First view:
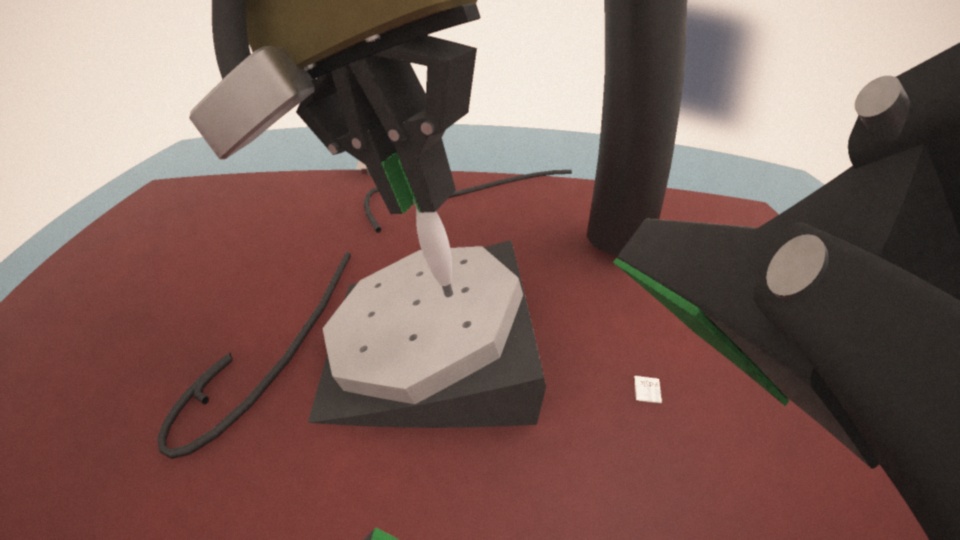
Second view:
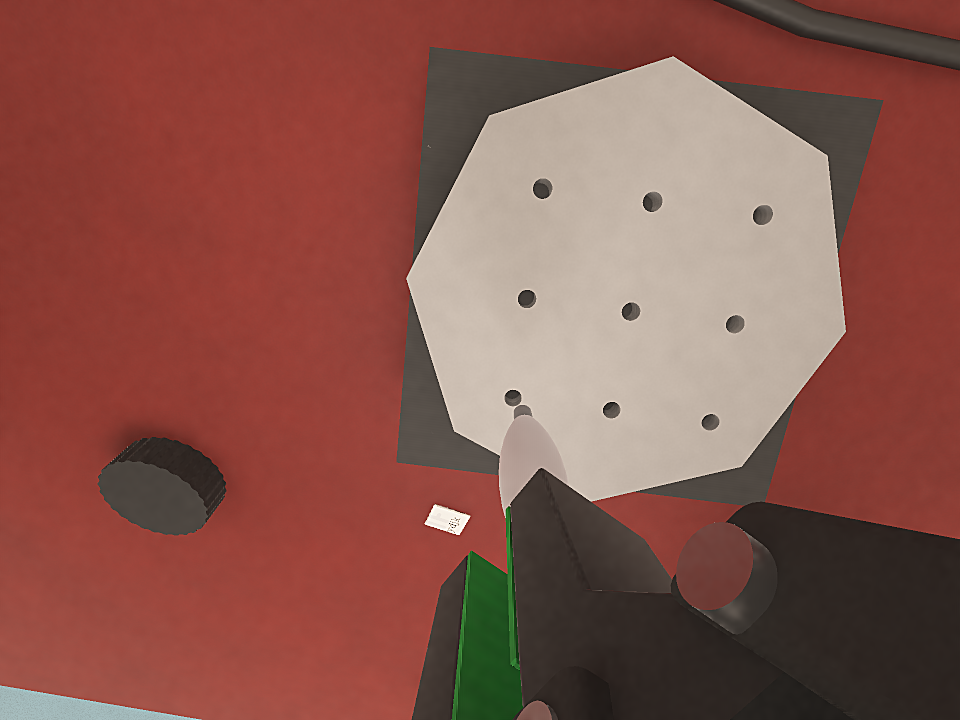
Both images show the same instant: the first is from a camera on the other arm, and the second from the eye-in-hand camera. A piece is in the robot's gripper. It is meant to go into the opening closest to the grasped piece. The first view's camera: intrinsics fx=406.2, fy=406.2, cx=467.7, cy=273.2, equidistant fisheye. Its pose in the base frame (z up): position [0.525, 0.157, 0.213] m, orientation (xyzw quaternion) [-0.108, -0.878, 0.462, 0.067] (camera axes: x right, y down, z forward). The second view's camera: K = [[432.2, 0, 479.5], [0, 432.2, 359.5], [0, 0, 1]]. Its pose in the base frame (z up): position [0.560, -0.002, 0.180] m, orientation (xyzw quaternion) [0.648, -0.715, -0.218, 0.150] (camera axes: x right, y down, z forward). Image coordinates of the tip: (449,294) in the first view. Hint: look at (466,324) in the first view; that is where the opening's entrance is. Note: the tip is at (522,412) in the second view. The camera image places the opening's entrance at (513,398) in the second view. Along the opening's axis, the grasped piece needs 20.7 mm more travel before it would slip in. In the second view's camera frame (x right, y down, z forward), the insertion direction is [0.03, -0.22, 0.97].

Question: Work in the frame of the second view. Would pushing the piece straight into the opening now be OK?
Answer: Not yet. Tilt the piece's rear end 5° toward the viewer, pivoting on its tip. Shift the piece 1.9 mm to the left and 2.5 mm away from the viewer. Then push it straight in.
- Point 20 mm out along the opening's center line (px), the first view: (455,295)
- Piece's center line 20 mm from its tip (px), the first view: (439,260)
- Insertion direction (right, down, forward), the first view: [0.29, 0.78, 0.55]
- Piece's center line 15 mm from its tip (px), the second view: (526,441)
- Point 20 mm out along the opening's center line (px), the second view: (516,421)
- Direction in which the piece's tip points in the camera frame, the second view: [0.03, -0.31, 0.95]
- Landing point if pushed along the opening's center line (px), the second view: (518,389)
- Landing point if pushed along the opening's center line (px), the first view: (461,324)

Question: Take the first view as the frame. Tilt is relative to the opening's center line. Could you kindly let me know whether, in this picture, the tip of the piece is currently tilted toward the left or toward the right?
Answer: The tip is tilted toward the left.

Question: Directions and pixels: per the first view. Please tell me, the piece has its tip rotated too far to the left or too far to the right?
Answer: Too far to the left.
